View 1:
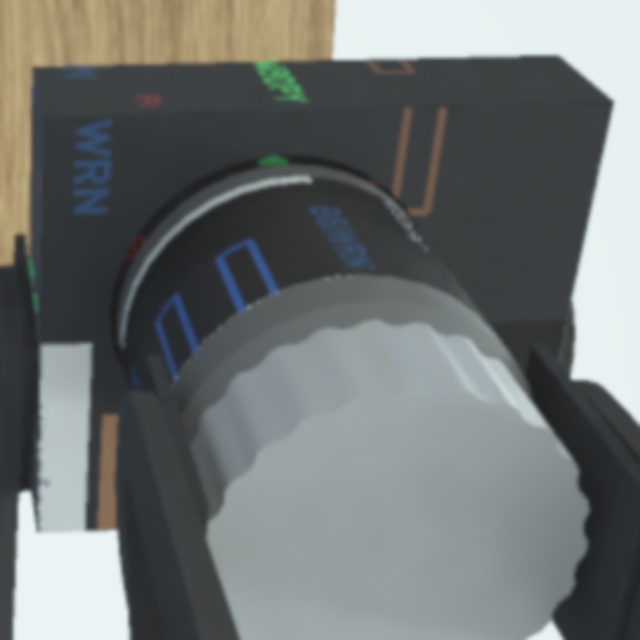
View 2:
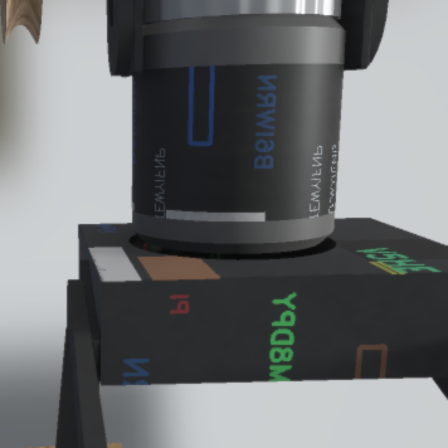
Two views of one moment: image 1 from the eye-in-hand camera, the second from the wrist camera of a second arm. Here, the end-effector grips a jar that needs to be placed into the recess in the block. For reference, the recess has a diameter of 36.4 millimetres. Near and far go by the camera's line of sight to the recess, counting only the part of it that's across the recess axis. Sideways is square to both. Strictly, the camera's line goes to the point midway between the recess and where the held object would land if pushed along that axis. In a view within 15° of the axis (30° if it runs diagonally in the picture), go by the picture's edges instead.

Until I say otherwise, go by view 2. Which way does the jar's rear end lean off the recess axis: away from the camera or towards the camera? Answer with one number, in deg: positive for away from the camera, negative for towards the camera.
1
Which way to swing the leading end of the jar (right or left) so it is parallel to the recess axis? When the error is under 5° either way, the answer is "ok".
ok
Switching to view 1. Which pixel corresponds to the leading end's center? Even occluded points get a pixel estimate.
(271, 306)
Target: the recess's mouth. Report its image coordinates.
(269, 307)
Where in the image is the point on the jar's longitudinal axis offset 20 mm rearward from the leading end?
(313, 393)
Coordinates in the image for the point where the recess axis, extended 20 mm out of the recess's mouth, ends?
(311, 396)
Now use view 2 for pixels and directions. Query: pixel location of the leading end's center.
(229, 238)
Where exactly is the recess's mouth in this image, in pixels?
(229, 240)
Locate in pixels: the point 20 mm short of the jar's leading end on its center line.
(233, 125)
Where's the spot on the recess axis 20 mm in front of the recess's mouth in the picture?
(233, 127)
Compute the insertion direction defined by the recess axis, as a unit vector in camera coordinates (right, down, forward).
[0.02, 0.97, 0.25]
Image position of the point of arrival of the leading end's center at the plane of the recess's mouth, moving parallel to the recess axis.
(229, 240)
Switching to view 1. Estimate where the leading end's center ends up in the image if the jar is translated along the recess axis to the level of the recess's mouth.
(270, 305)
